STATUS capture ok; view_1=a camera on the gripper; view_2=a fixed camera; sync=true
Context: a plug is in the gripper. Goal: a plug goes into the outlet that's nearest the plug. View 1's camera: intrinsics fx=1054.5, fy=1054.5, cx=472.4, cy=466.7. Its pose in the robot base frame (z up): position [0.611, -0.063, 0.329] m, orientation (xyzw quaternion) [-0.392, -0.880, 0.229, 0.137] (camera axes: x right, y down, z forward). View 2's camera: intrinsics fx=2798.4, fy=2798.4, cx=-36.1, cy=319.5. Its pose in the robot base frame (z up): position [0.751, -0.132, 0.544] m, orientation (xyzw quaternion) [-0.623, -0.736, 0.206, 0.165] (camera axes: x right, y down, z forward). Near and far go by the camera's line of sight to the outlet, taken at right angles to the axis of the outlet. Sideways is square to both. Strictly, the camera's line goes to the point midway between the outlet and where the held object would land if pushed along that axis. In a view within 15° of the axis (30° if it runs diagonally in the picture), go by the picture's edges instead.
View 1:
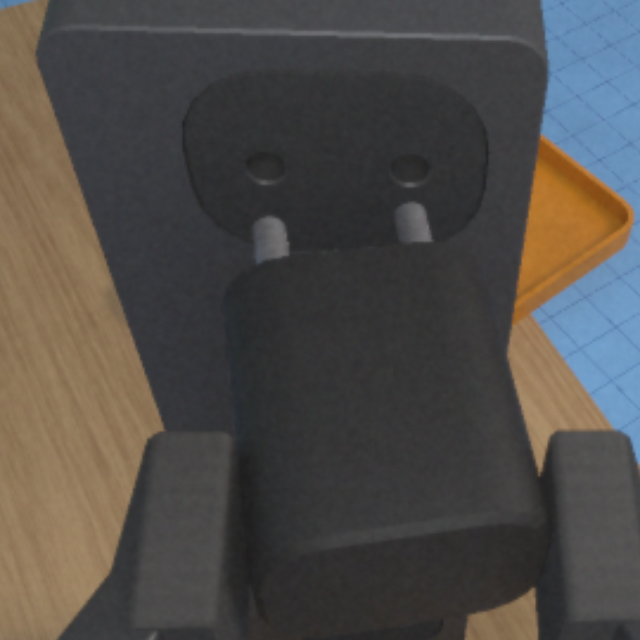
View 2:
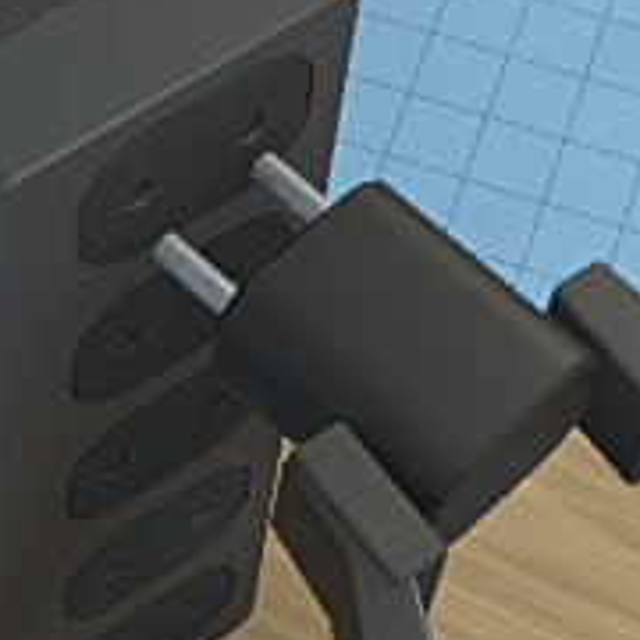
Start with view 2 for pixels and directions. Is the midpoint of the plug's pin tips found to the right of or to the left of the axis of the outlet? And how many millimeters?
left, 2.1 mm
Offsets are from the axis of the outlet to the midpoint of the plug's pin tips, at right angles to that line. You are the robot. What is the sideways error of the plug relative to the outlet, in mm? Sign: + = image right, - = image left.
-2.1 mm
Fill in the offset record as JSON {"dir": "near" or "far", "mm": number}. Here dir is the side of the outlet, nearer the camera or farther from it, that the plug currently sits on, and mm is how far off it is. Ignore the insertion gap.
{"dir": "far", "mm": 4.6}
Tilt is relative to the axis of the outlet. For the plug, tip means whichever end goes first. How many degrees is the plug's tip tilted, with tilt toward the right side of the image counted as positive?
-8°
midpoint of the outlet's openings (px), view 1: (338, 169)
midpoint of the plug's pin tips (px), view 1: (339, 219)
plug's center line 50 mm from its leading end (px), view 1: (399, 546)
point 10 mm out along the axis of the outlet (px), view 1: (336, 226)
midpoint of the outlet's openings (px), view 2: (195, 162)
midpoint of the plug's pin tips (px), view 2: (210, 203)
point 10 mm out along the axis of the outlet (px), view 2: (240, 213)
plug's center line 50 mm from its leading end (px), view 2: (485, 437)
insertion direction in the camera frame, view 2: [-0.56, -0.71, 0.43]
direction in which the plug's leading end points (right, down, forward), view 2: [-0.68, -0.62, 0.39]
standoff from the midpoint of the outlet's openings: 3.9 mm
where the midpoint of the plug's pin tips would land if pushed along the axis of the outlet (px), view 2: (193, 183)
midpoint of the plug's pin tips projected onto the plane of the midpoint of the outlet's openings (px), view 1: (339, 197)
